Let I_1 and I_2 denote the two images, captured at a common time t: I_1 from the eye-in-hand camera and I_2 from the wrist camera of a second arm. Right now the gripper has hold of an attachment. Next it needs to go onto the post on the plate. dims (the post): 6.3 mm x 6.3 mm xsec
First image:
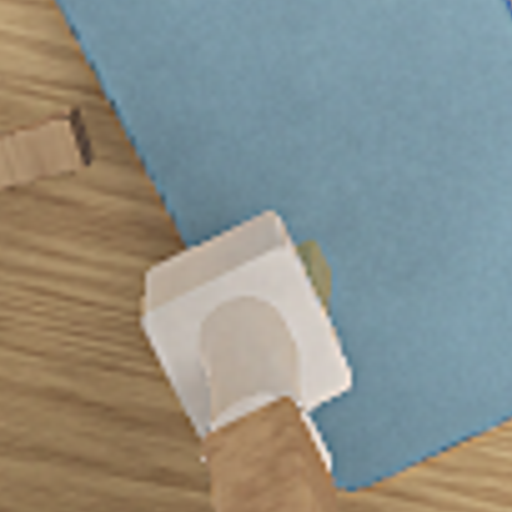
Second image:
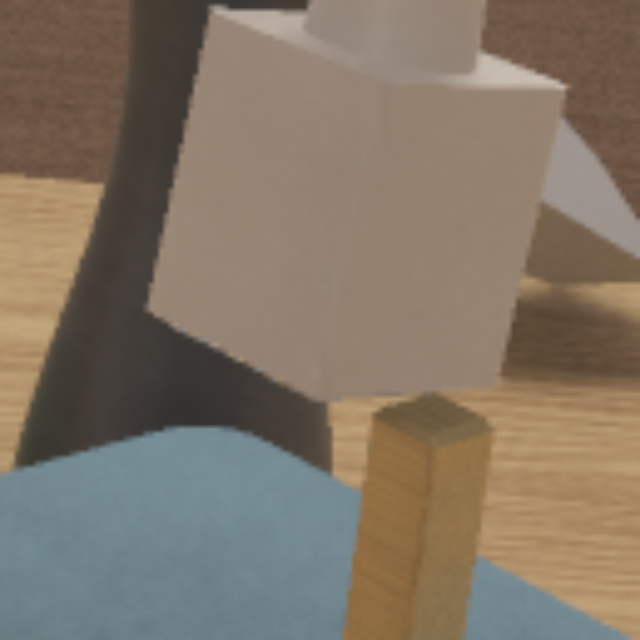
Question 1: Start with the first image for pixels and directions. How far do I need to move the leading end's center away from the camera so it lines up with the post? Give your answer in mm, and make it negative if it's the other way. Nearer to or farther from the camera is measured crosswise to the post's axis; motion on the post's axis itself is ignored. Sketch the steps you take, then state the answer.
The first image: leading end at (240, 303), post at (294, 341)
The second image: leading end at (320, 349), post at (435, 411)
Let g be the gap along the axis, d the offset away from the first image's camera, and s the offset to the right in the first image
s ≈ -7.6 mm
In the first image it looks -3.8 mm out along the axis: 0.33 g + 0.94 d + 0.05 s = -3.8
In the second image it looks 3.1 mm out along the axis: 0.92 g - 0.38 d + 0.08 s = 3.1
Solving: g = 2.2 mm, d = -4.4 mm
So: 4.4
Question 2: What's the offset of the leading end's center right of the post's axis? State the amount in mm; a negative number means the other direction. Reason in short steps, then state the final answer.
Leading end at (240, 303), post at (294, 341)
Gap along the axis ≈ 2.2 mm
Pushed straight on, it lands at (241, 298)
Its miss has a component of 60.0 px left
Scale that way ≈ 7.89 px/mm
Offset = 60.0 / 7.89 = 7.6 mm
So: -7.6
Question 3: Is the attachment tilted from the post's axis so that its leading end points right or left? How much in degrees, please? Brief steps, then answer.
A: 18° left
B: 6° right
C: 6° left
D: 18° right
Leading end at (240, 303)
50 mm back along its center line: (263, 435)
If it were straight, that would be at (198, 471)
The difference has a component of 57.2 px right
At about 10.7 px/mm, that's 57.2 / 10.7 = 5.3 mm
Its tail end leans asin(5.3 / 50) = 6° that way, so its leading end points left
So: C
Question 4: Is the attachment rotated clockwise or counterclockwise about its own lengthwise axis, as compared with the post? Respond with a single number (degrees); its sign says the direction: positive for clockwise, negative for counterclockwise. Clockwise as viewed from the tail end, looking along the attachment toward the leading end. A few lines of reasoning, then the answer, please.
Across its leading end, its midline runs from (174, 336) to (305, 271)
Matched to the post, that would run from (175, 338) to (305, 269)
So it's rolled about 1° clockwise
So: 1
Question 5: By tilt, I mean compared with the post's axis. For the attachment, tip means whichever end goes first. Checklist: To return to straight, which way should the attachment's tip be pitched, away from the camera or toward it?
The tip should be pitched 5° toward the camera.
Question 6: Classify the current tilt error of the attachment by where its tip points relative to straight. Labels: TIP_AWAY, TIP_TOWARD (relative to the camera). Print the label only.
TIP_AWAY
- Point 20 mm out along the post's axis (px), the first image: (286, 400)
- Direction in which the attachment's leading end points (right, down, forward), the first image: [-0.13, -0.09, 0.99]
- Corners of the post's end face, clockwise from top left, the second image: (383, 405), (433, 391), (486, 418), (436, 432)
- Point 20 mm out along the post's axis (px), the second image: (474, 134)
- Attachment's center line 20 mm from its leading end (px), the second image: (383, 70)
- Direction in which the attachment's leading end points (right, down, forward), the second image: [-0.21, 0.96, 0.19]
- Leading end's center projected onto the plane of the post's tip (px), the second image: (317, 379)
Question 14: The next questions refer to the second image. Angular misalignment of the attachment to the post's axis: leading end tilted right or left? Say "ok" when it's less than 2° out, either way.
Left
